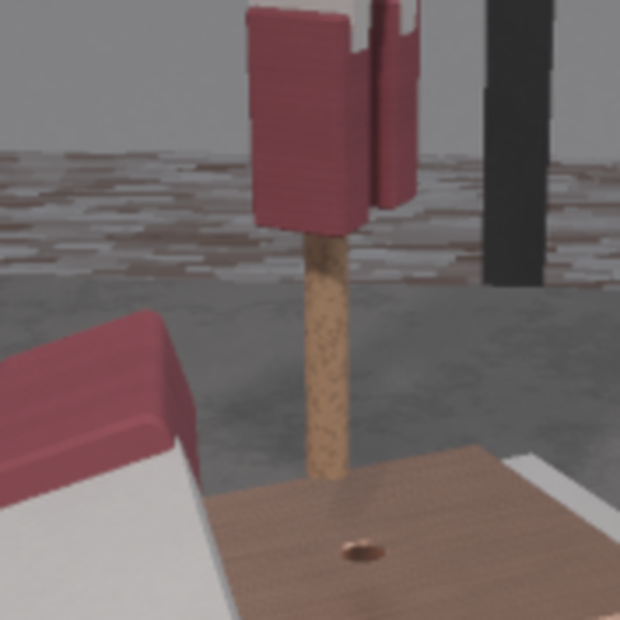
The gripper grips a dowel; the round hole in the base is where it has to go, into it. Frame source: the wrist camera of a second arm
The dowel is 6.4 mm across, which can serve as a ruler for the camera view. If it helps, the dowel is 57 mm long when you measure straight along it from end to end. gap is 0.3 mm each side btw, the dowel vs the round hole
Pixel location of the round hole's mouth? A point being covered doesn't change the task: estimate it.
(362, 551)
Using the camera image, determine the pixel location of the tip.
(327, 472)
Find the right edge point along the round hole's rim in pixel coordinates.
(384, 551)
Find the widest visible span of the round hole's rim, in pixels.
44
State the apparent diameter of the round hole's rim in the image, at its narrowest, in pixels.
19
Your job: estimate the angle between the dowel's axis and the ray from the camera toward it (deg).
69
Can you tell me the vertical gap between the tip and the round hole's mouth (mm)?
12.6
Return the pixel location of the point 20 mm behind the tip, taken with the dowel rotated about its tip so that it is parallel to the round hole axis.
(322, 342)
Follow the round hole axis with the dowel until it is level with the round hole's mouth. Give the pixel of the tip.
(330, 547)
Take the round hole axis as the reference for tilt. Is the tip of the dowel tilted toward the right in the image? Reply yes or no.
no
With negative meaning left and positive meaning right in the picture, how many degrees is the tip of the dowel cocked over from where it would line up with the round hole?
-2°
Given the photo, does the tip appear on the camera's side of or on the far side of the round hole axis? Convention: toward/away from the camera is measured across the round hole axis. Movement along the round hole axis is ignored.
far side
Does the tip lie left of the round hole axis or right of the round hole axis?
left
